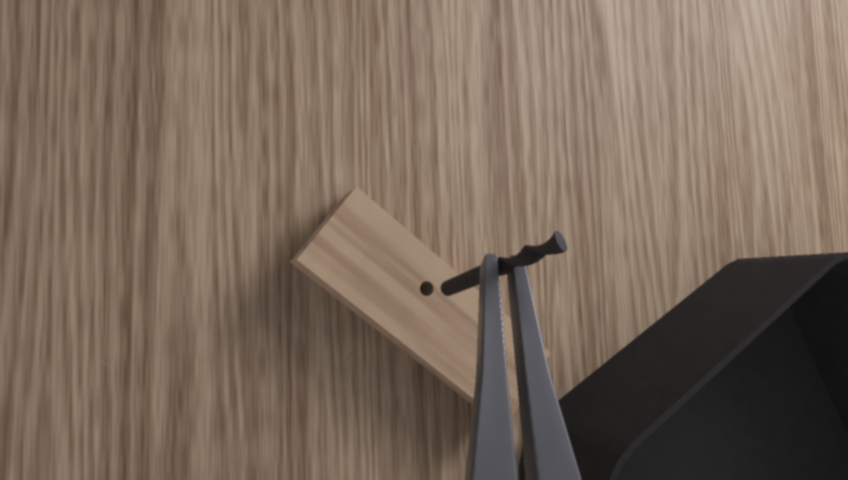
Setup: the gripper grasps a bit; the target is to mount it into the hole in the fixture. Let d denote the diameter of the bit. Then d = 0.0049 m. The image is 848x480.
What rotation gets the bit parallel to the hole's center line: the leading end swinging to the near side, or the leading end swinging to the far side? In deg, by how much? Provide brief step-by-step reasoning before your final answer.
Leading end at (446, 288)
50 mm back along its center line: (537, 251)
If it were straight, that would be at (537, 287)
The difference has a component of 2.3 px to the far side
At about 3.74 px/mm, that's 2.3 / 3.74 = 0.6 mm
Its tail end leans asin(0.6 / 50) = 1° that way, so its leading end points to the near side
Final answer: far side, 1 deg
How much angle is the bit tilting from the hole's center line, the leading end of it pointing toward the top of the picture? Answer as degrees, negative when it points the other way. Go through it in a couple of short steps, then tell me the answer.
Leading end at (446, 288)
50 mm back along its center line: (537, 251)
If it were straight, that would be at (537, 287)
The difference has a component of 36.9 px toward the top of the picture
At about 4.4 px/mm, that's 36.9 / 4.4 = 8.4 mm
Its tail end leans asin(8.4 / 50) = 10° that way, so its leading end points toward the bottom of the picture
Final answer: -10
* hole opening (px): (426, 288)
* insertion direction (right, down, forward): [-0.37, 0.09, 0.92]
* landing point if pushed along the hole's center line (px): (426, 288)
